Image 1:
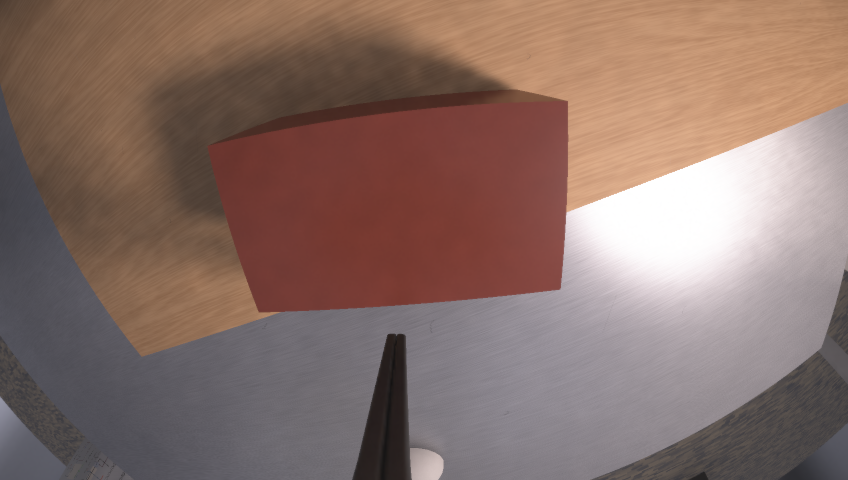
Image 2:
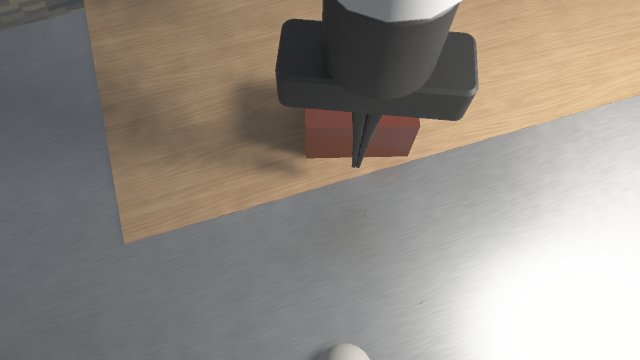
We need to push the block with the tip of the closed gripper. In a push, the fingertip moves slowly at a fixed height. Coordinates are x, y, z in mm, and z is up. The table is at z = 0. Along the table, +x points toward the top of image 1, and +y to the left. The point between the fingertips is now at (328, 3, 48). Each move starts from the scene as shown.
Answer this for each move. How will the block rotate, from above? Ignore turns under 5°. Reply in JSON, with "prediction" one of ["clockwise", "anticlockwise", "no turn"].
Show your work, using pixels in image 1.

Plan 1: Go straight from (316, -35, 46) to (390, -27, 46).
Center of mass: (397, 187)
Path: (485, 360) to (481, 193)
Looking along the push, its line passes 29 mm right of the center of mass.
Pushing on the right turns it counterclockwise.
Answer: {"prediction": "anticlockwise"}

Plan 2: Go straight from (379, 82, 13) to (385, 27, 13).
Center of mass: (397, 187)
Path: (230, 196) to (340, 180)
The line of the push goes through the center of mass.
That leaves almost no lever to turn it.
Answer: {"prediction": "no turn"}

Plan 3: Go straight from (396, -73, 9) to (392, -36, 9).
Center of mass: (397, 187)
Path: (571, 156) to (490, 161)
Looking along the push, its line passes 1 mm right of the center of mass.
That leaves almost no lever to turn it.
Answer: {"prediction": "no turn"}
